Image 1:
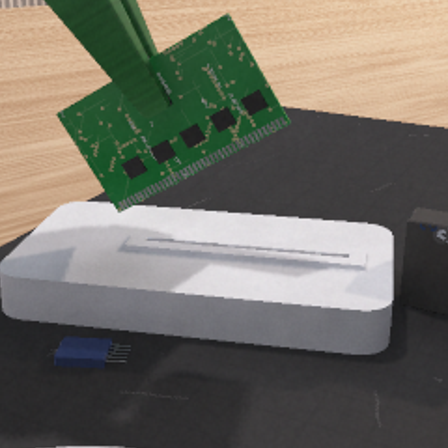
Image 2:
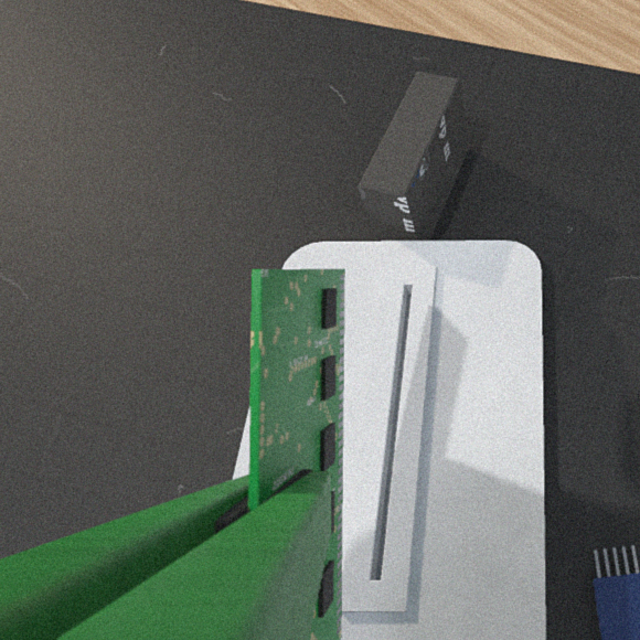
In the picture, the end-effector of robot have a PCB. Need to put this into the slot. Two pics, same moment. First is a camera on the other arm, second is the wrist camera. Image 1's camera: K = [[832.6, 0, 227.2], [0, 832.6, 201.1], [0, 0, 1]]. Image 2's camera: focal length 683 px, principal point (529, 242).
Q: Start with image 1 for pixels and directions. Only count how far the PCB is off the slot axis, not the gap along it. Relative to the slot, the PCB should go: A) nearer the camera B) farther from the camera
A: A
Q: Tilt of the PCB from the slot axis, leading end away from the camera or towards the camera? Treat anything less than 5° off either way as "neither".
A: towards
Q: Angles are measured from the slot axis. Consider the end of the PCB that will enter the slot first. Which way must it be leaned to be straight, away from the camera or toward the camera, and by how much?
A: Away from the camera, 6.0°
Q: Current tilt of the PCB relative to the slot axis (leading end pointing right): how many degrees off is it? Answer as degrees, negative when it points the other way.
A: 31.0
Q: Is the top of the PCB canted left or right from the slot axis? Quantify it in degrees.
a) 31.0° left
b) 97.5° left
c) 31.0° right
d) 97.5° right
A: a
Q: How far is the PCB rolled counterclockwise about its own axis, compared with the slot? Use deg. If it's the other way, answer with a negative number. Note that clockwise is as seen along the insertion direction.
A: -0.3
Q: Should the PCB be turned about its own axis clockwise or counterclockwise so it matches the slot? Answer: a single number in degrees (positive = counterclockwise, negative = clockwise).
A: 0.3
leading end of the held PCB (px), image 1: (201, 169)
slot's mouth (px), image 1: (245, 247)
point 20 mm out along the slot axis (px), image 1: (246, 200)
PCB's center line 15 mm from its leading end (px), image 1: (182, 137)
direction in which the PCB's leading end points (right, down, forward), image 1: [0.50, 0.84, 0.22]
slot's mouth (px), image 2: (393, 414)
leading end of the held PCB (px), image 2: (340, 451)
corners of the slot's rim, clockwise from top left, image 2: (403, 286), (412, 286), (381, 575), (370, 575)
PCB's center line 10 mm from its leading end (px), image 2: (326, 464)
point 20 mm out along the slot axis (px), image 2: (379, 386)
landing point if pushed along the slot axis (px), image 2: (367, 485)
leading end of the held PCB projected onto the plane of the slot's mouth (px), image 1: (201, 238)
